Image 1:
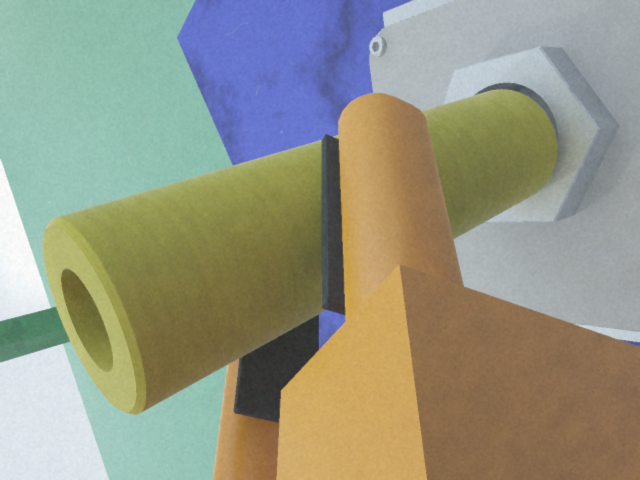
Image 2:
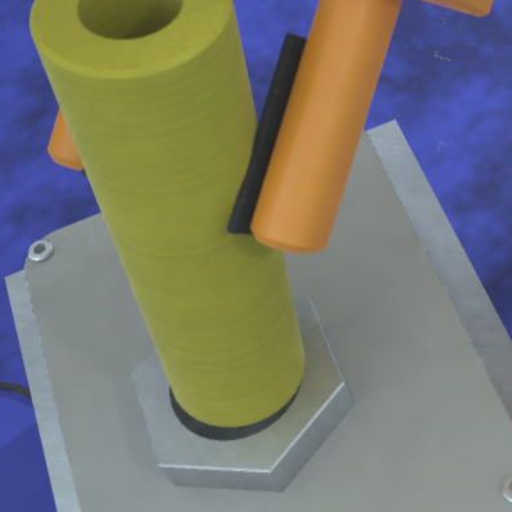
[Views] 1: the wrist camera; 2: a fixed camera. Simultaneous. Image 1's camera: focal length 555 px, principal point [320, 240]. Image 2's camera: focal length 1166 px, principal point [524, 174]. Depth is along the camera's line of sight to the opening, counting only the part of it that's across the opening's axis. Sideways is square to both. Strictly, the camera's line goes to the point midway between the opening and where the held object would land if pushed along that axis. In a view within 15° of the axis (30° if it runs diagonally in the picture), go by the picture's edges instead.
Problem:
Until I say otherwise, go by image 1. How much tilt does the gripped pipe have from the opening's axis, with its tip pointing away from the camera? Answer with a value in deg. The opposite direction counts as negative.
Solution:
-1

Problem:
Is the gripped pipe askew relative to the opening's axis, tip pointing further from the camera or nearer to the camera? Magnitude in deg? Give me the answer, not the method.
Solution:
Nearer, 1°

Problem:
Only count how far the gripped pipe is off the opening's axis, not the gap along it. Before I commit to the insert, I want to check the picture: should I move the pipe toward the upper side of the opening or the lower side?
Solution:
Move it toward the upper side in the picture.

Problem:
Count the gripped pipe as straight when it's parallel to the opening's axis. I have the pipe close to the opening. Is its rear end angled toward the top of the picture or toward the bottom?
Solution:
Bottom

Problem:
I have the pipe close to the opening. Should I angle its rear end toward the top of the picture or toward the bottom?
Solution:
Top

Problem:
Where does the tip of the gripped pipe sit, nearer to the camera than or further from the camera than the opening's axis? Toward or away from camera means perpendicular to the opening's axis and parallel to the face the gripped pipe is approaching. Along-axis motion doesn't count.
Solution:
Nearer

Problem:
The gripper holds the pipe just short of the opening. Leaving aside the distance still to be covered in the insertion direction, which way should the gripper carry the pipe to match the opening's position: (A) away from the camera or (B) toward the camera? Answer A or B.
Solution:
A

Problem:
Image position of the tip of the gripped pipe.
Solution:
[501, 147]

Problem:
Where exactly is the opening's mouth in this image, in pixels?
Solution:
[501, 142]

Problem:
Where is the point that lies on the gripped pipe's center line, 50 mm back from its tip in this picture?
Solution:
[365, 204]

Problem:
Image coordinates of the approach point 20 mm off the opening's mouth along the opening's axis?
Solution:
[454, 149]

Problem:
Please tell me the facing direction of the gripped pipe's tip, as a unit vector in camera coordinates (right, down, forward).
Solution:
[0.72, -0.32, 0.61]

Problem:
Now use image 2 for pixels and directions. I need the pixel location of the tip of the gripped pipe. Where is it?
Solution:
[238, 366]

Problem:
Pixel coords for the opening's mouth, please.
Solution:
[236, 377]

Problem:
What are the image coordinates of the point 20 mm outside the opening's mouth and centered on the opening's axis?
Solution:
[208, 332]

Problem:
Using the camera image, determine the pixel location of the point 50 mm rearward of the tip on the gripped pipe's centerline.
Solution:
[197, 228]

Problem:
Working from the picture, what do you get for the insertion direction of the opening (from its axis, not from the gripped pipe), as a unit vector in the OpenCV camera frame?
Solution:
[0.08, 0.59, 0.80]

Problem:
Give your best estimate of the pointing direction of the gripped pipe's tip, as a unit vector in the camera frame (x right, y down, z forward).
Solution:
[-0.05, 0.63, 0.78]

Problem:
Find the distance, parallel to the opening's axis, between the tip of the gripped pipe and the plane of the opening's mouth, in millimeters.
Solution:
2.0 mm

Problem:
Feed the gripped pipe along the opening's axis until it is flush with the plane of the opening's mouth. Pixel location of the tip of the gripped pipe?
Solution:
[240, 371]

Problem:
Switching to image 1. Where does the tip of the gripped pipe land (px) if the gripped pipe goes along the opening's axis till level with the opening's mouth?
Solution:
[505, 146]
